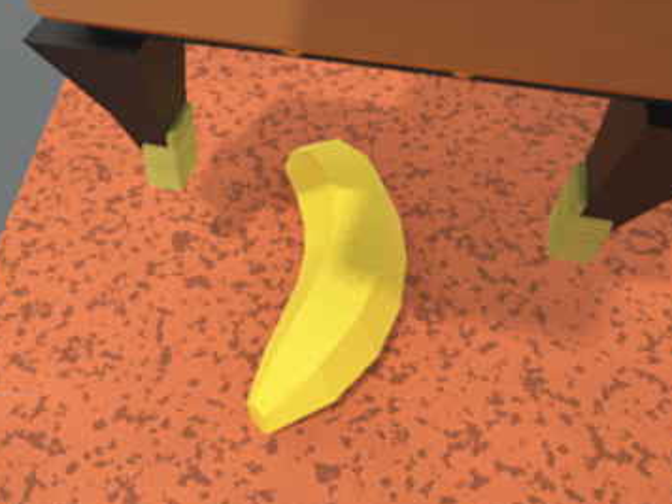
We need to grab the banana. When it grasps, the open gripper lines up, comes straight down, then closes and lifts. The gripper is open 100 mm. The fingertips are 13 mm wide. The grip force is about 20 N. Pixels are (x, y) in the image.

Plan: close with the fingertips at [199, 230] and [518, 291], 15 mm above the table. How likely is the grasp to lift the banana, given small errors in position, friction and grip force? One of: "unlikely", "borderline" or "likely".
borderline
